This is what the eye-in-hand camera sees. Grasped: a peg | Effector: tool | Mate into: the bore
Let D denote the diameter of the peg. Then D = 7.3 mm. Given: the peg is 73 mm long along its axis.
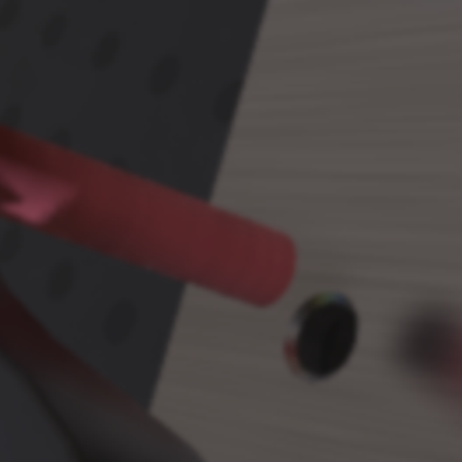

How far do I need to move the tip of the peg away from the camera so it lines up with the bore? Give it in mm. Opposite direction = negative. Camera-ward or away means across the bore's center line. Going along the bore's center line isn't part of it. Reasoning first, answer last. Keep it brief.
Leading end at (268, 269), bore at (320, 336)
Gap along the axis ≈ 10.9 mm
Pushed straight in, it lands at (350, 306)
Its miss has a component of 14.6 px toward the camera
Scale that way ≈ 7.79 px/mm
Offset = 14.6 / 7.79 = 1.9 mm
Answer: 1.9

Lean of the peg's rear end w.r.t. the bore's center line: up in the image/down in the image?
down

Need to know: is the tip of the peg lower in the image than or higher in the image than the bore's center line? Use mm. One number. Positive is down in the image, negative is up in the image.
-3.8

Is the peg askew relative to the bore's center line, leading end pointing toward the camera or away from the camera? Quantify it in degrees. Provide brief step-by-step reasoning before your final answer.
If it were straight, the peg would be seen about 48° from end-on
It's seen about 53° from end-on
Its rear end leans 53 - 48 = 5° away from the camera, so its leading end points toward the camera
Answer: toward, 5°
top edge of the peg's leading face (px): (283, 231)
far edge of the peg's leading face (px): (246, 259)
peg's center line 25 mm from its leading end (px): (40, 185)
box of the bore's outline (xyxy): [290, 299, 351, 374]
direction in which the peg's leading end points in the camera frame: [0.88, 0.31, 0.37]
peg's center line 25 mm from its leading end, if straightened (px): (58, 172)
